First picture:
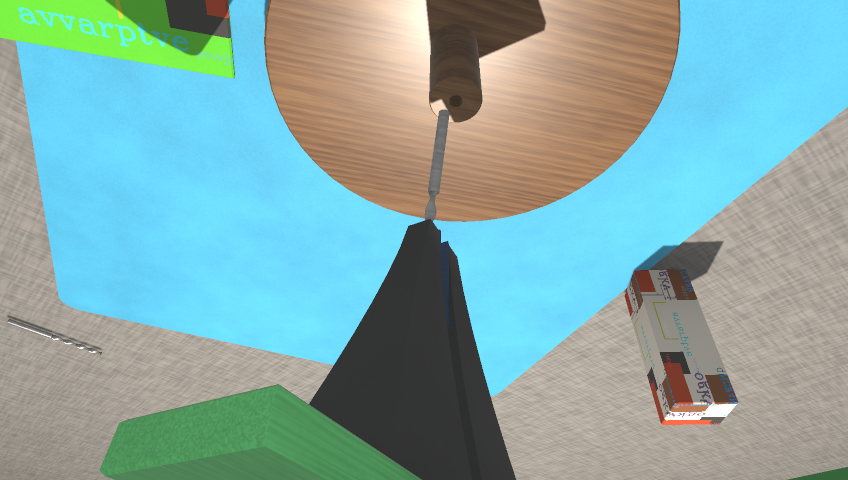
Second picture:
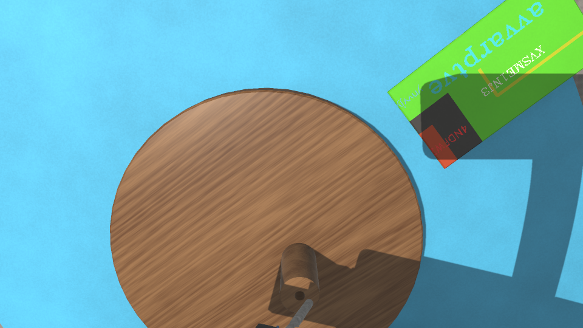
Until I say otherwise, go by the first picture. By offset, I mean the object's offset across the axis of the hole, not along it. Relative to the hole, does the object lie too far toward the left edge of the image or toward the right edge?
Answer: It lies too far toward the left edge.
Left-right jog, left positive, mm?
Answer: -3 mm
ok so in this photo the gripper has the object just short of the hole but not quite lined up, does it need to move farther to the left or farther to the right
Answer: farther to the right
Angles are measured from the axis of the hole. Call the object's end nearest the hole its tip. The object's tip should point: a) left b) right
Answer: a
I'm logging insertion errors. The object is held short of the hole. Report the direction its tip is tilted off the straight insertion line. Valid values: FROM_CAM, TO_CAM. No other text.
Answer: TO_CAM
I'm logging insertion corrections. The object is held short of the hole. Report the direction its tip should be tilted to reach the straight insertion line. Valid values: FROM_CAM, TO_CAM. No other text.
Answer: FROM_CAM
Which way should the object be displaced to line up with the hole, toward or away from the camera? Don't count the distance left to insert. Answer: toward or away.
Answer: away
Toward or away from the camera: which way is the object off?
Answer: Toward the camera
